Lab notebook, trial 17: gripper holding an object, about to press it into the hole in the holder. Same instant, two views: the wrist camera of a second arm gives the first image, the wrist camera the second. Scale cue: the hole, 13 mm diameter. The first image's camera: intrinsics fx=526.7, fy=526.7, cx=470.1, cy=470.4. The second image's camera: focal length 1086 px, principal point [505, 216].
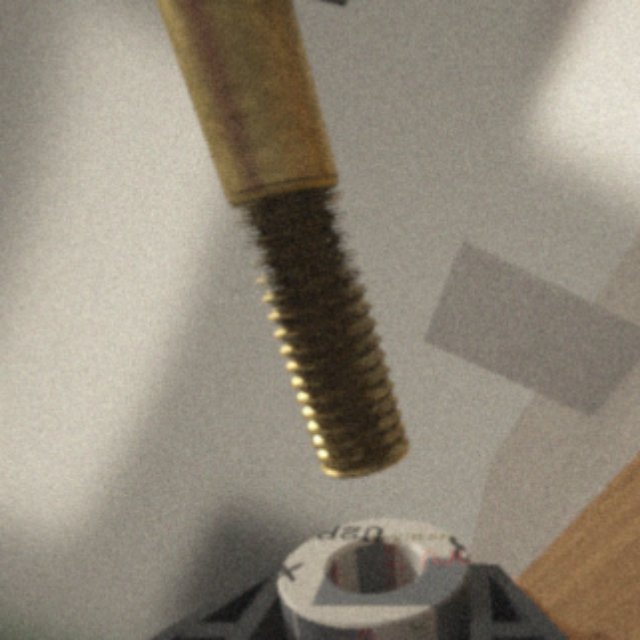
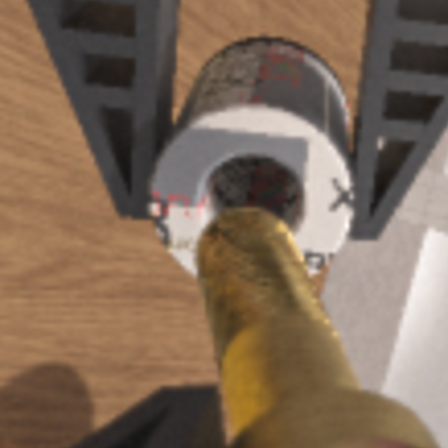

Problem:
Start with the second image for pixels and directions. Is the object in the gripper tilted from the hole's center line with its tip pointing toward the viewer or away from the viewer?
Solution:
away

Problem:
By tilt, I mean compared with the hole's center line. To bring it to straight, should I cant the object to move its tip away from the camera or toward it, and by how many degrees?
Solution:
Tip toward the camera, 3.9°

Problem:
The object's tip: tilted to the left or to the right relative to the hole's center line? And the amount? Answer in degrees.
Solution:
left, 10.4 degrees

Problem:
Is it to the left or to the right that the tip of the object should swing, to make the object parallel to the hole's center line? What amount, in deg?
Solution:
right, 10.4 degrees
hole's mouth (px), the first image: [376, 562]
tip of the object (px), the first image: [366, 458]
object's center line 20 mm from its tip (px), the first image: [318, 301]
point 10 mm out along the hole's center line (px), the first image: [371, 499]
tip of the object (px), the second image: [244, 252]
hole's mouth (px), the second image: [251, 202]
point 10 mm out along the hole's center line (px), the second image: [246, 231]
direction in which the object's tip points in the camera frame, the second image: [-0.33, -0.33, 0.88]
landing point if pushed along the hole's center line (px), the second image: [253, 205]
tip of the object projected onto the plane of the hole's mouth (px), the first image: [375, 561]
